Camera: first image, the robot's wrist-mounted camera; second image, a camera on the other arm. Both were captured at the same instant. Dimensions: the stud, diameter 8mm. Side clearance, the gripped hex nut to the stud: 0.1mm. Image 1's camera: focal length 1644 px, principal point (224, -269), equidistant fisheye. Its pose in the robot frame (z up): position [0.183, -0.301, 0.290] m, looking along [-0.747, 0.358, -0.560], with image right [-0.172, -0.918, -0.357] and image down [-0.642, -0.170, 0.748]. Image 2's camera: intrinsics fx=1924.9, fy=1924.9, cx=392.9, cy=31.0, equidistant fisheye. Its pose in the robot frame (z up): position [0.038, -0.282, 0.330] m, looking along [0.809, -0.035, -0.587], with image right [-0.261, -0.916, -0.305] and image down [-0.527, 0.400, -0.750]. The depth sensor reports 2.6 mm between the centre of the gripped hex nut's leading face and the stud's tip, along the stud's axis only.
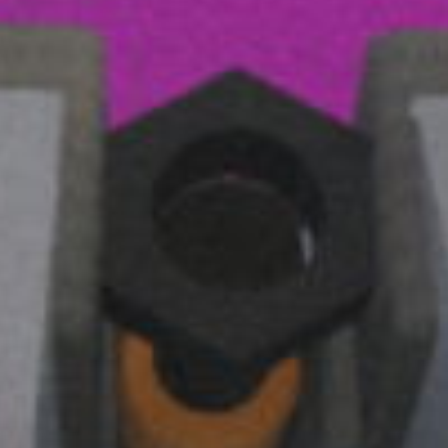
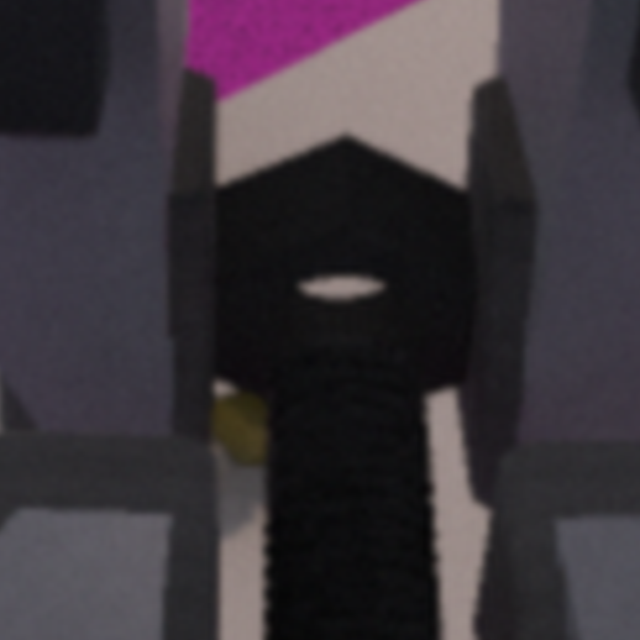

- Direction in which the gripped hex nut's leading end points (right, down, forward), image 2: [0.04, 0.61, -0.79]
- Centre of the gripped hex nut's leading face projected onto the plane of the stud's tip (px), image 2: (343, 375)
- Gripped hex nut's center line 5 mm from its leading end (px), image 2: (340, 265)
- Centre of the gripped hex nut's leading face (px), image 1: (230, 251)
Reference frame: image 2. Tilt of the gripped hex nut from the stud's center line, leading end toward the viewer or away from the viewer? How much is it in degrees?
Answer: 0°
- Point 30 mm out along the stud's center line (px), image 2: (336, 12)
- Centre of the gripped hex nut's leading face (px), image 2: (342, 336)
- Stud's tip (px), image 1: (230, 250)
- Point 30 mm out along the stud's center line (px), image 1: (274, 3)
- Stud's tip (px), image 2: (346, 386)
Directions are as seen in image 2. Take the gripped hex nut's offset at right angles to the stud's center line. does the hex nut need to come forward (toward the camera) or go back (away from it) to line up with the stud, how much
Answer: back, 0.8 mm
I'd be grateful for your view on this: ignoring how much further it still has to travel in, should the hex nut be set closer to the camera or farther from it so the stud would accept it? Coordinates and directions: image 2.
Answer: farther
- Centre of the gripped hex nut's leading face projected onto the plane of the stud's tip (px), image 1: (228, 265)
